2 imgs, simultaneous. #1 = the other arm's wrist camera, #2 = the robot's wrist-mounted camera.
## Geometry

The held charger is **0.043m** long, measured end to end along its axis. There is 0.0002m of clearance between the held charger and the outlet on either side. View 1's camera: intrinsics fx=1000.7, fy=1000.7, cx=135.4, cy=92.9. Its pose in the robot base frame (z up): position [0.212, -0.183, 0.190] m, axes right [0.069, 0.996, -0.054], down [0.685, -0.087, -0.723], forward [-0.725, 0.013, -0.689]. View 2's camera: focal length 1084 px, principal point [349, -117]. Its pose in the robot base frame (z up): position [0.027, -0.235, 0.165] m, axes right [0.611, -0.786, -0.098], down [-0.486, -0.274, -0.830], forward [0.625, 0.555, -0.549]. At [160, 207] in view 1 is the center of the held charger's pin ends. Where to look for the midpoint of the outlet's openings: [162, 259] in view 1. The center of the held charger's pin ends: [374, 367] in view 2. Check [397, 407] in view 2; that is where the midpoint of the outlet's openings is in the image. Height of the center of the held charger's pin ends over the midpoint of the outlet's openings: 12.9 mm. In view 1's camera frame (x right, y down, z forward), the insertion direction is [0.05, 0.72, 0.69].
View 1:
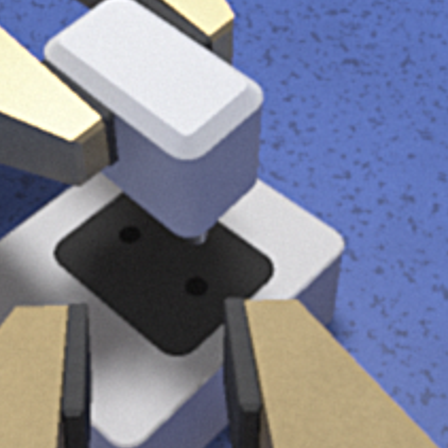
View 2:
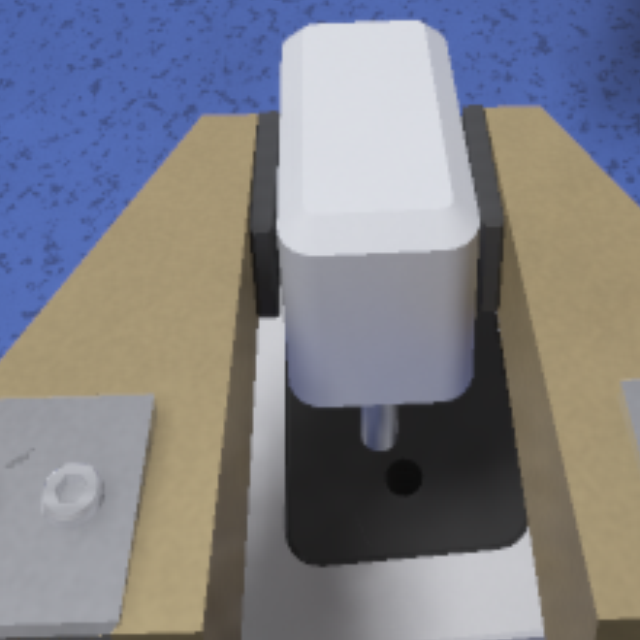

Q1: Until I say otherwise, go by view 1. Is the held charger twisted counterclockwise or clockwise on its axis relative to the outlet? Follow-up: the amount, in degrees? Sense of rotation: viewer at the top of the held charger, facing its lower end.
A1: 0 deg
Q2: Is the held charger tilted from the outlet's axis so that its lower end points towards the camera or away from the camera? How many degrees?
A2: Away, 6 deg
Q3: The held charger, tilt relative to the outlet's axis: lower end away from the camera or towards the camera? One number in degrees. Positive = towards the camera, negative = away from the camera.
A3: -6
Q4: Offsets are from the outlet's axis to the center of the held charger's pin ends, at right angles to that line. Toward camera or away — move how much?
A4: 3.0 mm toward the camera.
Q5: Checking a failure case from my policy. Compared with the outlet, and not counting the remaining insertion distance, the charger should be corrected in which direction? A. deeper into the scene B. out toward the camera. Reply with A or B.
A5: B
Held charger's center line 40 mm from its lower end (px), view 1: [150, 73]
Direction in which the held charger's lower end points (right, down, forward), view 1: [0.06, 0.64, 0.76]
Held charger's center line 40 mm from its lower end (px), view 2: [370, 127]
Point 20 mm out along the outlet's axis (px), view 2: [386, 317]
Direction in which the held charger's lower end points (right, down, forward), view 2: [0.02, 0.87, 0.48]
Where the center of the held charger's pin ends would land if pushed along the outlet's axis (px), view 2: [383, 423]
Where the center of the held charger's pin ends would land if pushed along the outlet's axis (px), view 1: [162, 247]
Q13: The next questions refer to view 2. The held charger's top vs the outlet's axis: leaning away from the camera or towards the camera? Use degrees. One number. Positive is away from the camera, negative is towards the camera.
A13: 4
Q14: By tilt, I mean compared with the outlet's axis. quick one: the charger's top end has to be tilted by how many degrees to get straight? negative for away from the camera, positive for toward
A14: +4°
